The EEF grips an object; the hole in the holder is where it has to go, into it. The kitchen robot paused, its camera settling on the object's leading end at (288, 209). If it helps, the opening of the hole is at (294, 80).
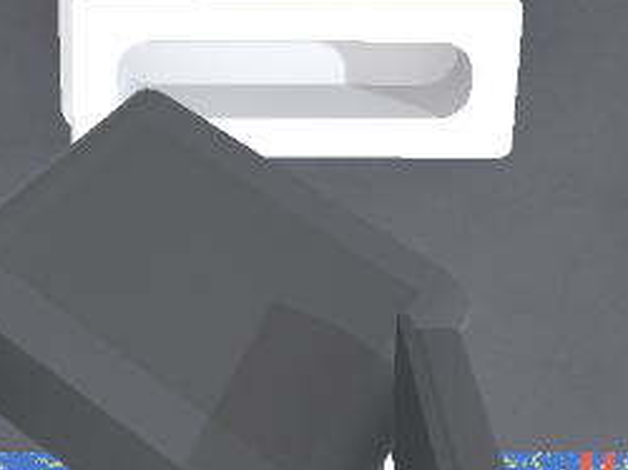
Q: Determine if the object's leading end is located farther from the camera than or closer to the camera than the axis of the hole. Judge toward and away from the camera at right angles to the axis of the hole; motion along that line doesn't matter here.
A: farther
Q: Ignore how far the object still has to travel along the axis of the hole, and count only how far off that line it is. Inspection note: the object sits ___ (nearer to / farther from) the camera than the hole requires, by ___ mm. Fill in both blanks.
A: Farther from, 3.2 mm
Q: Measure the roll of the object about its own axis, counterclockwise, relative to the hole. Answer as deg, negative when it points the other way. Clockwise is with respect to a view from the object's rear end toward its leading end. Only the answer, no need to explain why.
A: -17
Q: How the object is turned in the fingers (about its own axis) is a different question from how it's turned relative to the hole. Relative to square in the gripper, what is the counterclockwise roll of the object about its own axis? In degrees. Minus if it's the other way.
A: -17
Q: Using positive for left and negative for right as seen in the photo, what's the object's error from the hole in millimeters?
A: +2.7 mm
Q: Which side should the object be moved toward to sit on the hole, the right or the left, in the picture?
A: right
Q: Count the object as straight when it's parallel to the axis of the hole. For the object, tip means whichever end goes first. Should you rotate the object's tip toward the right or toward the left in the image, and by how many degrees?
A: Toward the left, 31°
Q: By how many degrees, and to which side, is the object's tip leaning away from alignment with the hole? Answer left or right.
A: 31 degrees, right
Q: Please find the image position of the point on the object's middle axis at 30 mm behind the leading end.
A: (121, 399)
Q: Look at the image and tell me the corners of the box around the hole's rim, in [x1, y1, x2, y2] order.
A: [115, 40, 472, 119]
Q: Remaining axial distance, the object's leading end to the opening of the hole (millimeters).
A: 20.6 mm
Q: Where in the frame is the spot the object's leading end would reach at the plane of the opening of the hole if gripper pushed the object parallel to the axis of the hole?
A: (274, 108)
